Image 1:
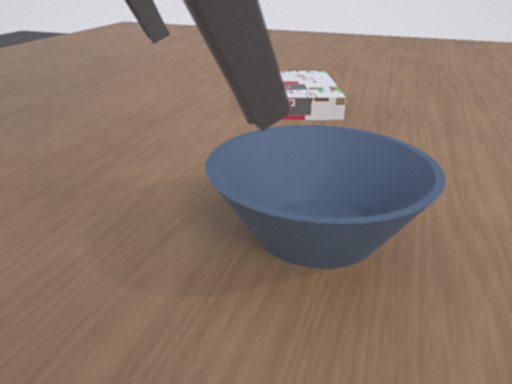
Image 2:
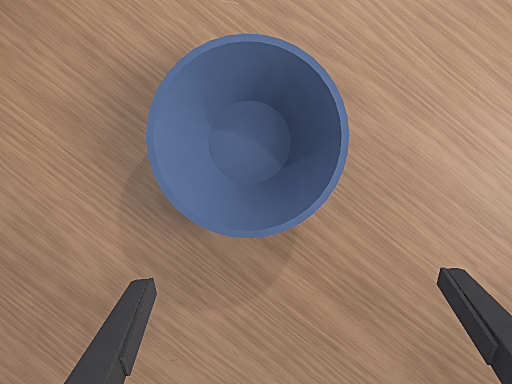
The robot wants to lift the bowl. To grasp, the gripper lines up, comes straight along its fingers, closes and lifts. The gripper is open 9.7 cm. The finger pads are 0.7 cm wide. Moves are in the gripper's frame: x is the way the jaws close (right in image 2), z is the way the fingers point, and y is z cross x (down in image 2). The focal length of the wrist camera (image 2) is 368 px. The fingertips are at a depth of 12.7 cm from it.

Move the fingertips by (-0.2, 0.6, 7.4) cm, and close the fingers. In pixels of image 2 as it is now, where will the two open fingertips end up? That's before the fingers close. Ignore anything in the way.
(188, 197) and (371, 190)

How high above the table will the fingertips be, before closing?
0.9 cm

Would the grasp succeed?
No
